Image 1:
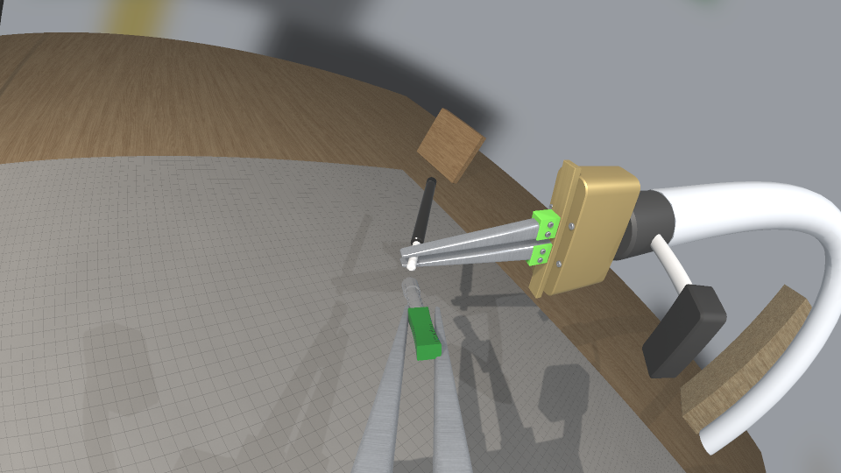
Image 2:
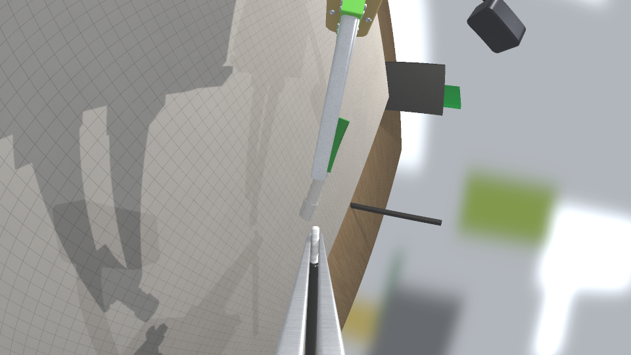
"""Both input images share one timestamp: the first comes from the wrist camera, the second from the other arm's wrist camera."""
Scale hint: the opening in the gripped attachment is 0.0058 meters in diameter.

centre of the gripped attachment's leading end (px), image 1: [409, 284]
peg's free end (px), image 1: [410, 268]
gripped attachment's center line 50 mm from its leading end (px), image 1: [422, 330]
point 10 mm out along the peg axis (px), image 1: [408, 279]
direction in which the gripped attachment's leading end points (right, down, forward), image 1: [-0.16, -0.31, 0.94]
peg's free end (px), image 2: [315, 226]
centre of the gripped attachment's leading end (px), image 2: [305, 216]
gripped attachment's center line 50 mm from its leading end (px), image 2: [332, 145]
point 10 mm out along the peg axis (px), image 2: [316, 211]
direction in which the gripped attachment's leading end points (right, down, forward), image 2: [-0.33, 0.89, 0.32]
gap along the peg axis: 6.6 mm
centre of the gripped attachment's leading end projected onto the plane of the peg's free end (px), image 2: [305, 226]
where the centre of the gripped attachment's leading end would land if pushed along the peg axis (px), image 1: [411, 277]
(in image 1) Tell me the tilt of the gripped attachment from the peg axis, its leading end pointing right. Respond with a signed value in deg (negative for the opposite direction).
-12.3
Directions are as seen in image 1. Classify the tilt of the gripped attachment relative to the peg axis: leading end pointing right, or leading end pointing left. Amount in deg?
left, 12.3 degrees
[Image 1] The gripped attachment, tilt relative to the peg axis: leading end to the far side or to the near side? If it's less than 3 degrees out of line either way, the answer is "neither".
far side
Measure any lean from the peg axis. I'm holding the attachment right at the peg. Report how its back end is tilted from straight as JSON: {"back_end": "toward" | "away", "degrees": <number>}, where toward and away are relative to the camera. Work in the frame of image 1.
{"back_end": "toward", "degrees": 20.0}
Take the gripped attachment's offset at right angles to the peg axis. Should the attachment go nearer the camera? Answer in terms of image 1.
Yes
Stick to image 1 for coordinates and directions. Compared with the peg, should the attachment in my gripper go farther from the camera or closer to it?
It should go closer to the camera.
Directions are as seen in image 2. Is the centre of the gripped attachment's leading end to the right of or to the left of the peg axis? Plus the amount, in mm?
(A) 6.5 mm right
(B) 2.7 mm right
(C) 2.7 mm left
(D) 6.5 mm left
D
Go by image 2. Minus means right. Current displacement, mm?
6.5 mm
